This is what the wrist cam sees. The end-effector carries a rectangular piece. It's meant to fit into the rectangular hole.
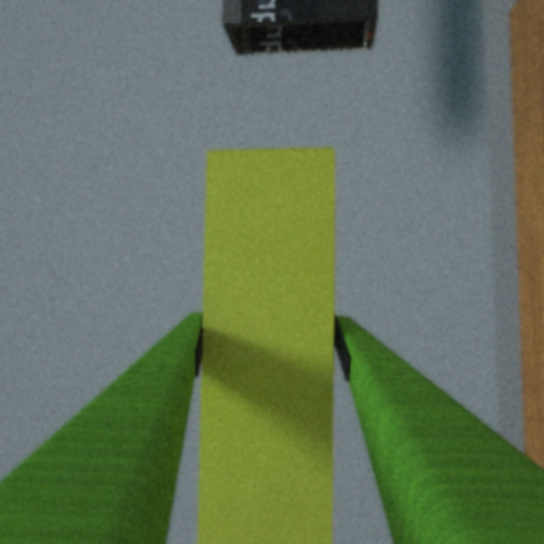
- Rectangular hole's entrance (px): (300, 38)
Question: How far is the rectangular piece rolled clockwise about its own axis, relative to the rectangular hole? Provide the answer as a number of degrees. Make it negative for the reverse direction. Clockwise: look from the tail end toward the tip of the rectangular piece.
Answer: -1
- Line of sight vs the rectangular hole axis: 67°
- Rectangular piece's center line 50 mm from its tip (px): (269, 361)
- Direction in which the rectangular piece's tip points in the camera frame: [0.02, -1.00, 0.08]
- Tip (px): (272, 153)
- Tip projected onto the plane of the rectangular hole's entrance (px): (274, 38)
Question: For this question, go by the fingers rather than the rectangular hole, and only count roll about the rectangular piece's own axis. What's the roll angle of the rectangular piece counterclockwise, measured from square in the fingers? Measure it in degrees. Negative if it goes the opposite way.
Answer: 9
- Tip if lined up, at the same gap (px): (299, 153)
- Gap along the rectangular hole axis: 29 mm
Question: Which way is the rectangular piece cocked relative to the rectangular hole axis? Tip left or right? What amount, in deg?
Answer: 0°
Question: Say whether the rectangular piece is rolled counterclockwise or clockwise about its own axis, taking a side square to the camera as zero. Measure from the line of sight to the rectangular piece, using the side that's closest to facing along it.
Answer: Counterclockwise
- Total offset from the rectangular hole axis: 6 mm
